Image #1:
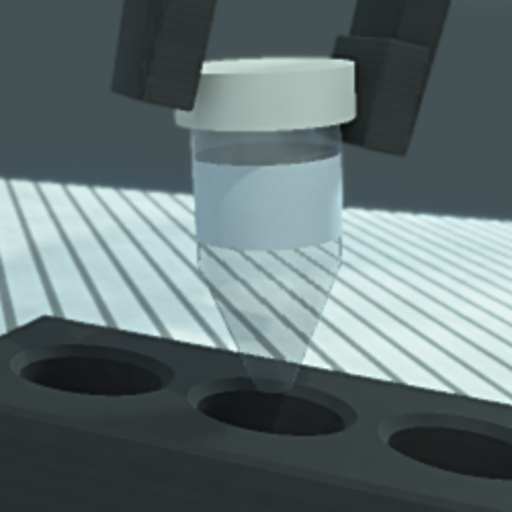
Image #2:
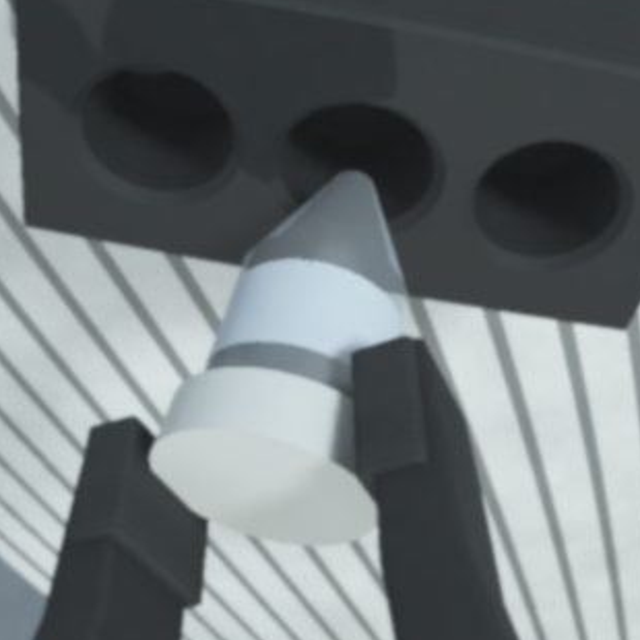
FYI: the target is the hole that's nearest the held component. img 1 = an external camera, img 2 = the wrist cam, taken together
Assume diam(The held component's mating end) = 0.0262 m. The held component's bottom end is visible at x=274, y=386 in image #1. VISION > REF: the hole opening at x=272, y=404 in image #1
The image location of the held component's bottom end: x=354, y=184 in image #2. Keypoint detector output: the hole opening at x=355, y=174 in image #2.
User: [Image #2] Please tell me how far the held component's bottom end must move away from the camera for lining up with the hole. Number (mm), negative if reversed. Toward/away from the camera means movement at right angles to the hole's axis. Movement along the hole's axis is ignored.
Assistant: 0

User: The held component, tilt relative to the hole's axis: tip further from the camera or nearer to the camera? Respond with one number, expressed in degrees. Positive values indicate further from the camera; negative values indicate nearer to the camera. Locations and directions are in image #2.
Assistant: -5

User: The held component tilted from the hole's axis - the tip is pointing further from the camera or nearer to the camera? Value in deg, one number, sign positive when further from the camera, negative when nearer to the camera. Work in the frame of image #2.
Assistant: -5

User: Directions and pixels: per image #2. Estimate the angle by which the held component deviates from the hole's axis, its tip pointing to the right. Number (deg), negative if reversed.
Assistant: 9

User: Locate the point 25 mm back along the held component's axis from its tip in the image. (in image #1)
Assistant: x=269, y=254

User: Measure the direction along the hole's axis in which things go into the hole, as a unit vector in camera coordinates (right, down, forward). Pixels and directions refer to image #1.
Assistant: [-0.12, 0.99, 0.11]

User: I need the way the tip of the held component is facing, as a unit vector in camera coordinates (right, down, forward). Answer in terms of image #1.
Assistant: [0.03, 0.98, 0.17]

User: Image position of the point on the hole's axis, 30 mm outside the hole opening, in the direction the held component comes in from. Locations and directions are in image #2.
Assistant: x=347, y=303

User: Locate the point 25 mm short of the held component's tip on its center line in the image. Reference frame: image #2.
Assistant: x=322, y=298

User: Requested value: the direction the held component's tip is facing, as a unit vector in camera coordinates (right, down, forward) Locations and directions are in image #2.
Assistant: [0.31, -0.68, 0.66]

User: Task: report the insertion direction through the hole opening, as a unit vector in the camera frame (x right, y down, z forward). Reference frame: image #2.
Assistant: [0.17, -0.64, 0.75]

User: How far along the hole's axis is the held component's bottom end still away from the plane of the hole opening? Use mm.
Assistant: 3 mm

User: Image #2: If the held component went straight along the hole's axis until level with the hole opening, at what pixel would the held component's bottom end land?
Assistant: x=354, y=172

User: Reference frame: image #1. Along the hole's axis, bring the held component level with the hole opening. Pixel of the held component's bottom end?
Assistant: x=271, y=403
